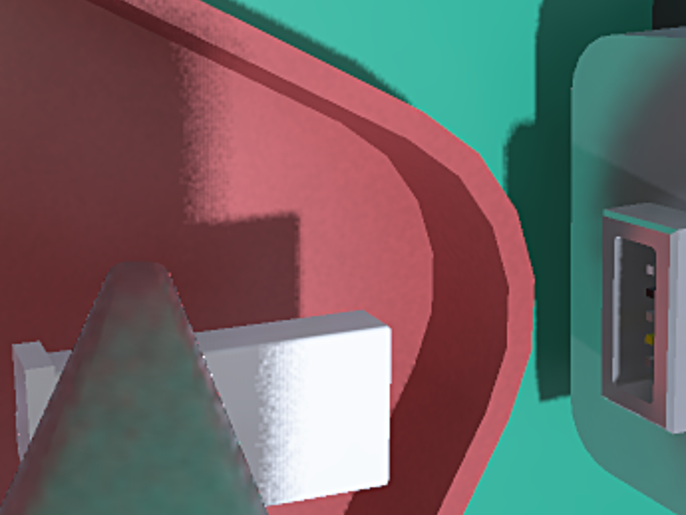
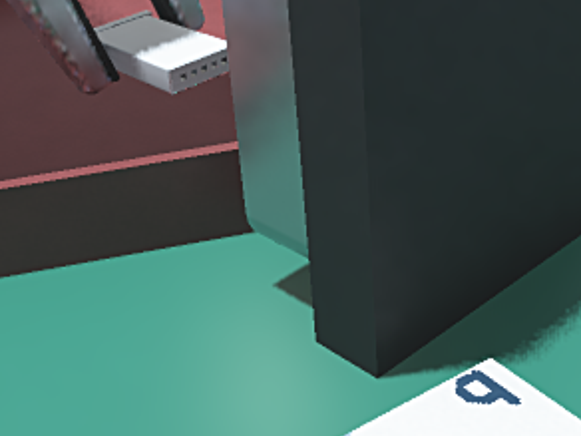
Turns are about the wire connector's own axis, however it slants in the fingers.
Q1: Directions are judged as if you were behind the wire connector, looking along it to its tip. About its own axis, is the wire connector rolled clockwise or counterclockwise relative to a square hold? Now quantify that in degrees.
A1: counterclockwise, 11 degrees
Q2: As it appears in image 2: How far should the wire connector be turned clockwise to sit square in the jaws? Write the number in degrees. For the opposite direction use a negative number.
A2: -11
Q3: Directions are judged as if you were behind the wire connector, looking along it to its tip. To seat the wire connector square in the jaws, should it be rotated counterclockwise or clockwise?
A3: clockwise
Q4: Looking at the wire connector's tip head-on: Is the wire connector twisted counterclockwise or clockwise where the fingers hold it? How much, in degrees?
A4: clockwise, 11 degrees
